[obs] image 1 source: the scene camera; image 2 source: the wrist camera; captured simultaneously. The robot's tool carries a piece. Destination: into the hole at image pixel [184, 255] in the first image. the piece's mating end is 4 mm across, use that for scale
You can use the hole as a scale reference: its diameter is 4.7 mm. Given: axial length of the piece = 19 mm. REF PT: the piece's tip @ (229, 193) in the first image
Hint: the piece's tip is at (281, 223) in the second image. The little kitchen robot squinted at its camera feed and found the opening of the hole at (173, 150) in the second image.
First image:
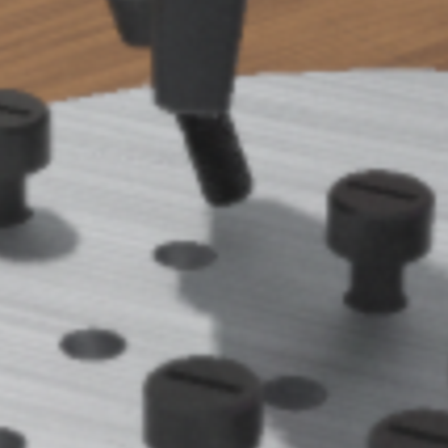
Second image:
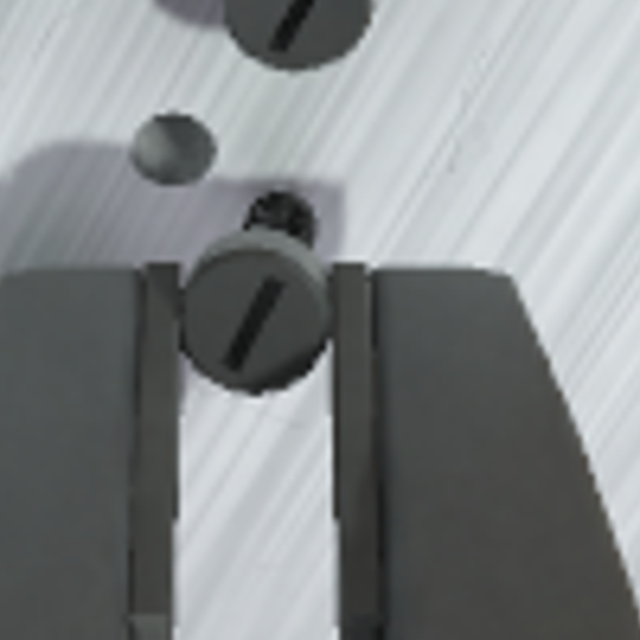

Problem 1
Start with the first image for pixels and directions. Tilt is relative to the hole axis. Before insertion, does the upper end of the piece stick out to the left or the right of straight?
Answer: left
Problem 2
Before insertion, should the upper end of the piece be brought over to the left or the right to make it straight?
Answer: right
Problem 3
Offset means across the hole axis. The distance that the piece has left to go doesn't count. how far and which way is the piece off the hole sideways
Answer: 3 mm right
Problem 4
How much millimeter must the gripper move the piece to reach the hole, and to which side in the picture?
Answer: 3 mm to the left
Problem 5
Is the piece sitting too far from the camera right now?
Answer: Yes
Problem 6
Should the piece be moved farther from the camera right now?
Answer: No
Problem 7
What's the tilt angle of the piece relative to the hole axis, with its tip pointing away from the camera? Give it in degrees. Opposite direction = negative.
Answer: 6
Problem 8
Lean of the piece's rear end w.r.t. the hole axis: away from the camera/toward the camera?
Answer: toward
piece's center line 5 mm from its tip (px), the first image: (210, 136)
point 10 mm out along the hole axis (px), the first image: (186, 127)
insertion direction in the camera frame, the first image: [-0.03, 0.83, 0.55]
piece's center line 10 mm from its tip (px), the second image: (266, 274)
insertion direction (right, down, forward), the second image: [-0.01, -0.51, 0.86]
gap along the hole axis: 2 mm
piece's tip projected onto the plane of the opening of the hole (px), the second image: (280, 202)
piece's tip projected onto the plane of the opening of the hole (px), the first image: (229, 219)
